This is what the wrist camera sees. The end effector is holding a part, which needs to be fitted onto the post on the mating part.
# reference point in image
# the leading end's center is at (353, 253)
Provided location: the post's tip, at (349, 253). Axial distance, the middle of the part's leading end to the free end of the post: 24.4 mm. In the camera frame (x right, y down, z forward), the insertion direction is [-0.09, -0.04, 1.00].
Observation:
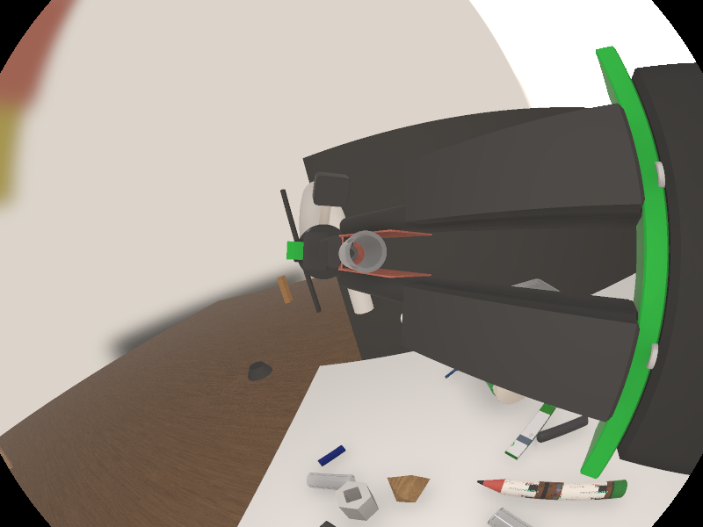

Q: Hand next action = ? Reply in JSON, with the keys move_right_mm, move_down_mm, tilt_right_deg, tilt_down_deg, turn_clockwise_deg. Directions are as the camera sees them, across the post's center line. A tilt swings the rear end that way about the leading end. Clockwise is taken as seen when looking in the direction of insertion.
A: {"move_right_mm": 0.0, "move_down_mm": 0.0, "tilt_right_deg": -1, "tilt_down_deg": 1, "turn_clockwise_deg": 0}
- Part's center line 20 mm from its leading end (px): (358, 252)
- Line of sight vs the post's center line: 4.7°
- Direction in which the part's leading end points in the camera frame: [-0.11, -0.02, 0.99]
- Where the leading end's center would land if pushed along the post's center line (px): (349, 253)
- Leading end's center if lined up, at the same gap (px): (353, 253)
